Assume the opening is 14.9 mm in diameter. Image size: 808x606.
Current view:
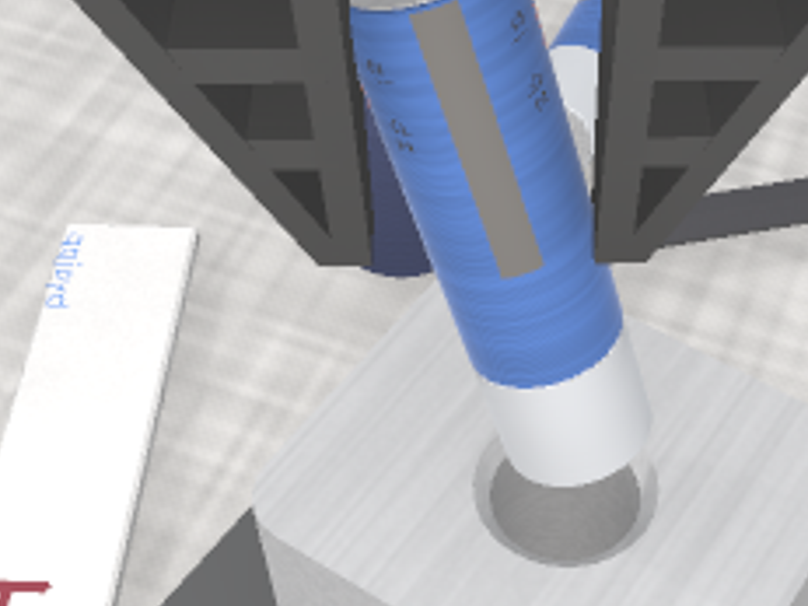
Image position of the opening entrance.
[566, 485]
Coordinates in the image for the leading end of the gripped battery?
[579, 432]
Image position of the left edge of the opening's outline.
[490, 480]
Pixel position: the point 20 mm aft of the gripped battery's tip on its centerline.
[525, 273]
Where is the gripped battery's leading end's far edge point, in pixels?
[585, 379]
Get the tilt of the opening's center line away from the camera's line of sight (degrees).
33
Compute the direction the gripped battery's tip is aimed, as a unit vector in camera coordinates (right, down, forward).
[0.23, 0.70, 0.68]
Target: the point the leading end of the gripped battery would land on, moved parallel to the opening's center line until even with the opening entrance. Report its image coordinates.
[576, 472]
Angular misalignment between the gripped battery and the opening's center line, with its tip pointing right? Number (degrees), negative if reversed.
16
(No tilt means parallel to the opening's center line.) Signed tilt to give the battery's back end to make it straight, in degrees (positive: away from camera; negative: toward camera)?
-8°
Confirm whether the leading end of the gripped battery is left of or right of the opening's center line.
right
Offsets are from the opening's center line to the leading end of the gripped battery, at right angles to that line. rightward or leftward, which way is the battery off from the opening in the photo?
rightward
